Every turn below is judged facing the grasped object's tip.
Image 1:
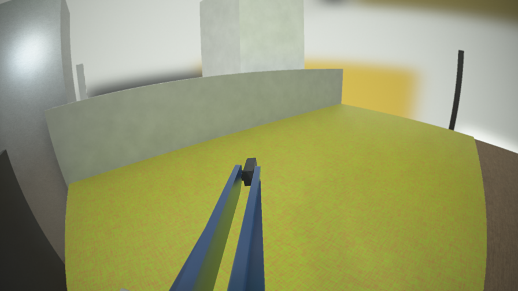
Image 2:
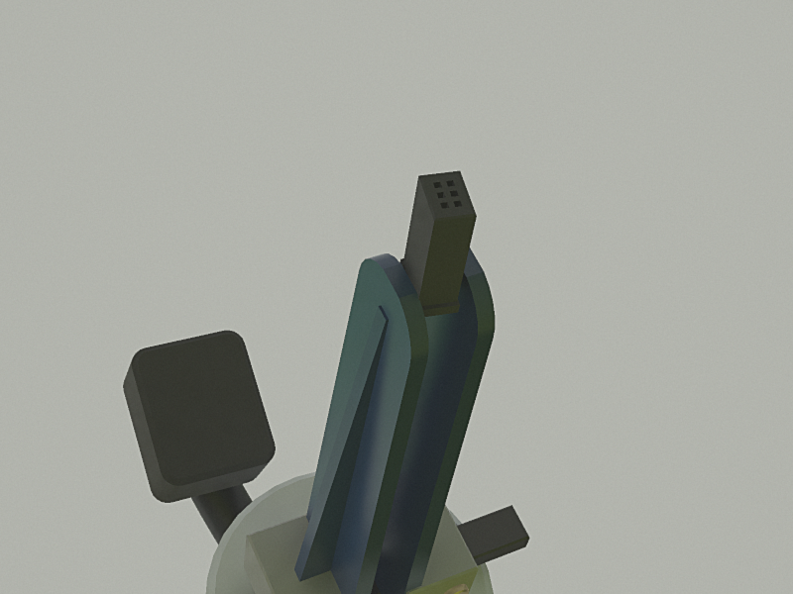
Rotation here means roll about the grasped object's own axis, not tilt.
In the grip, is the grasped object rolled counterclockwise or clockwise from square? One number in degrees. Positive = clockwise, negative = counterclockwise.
11
